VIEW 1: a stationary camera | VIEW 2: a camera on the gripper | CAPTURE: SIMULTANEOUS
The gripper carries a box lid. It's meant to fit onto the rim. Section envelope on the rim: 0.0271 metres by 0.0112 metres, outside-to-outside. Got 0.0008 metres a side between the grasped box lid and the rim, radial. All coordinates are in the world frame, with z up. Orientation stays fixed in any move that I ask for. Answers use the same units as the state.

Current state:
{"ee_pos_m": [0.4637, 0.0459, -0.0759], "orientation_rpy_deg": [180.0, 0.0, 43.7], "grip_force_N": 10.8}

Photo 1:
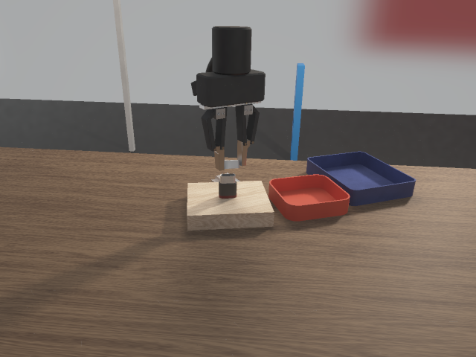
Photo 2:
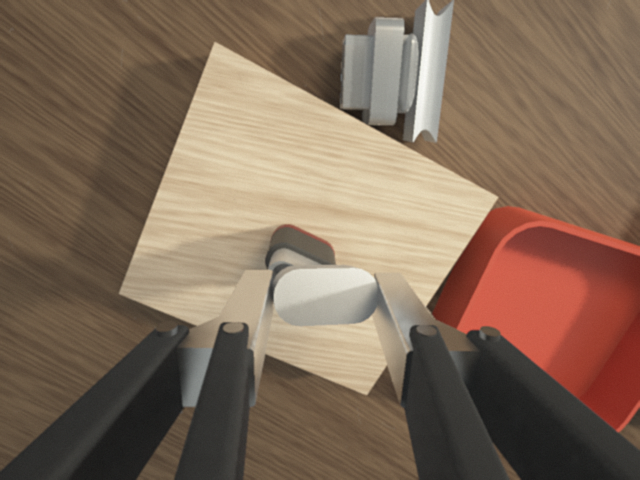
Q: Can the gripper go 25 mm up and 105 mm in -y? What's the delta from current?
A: [0.0000, -0.1050, 0.0250]
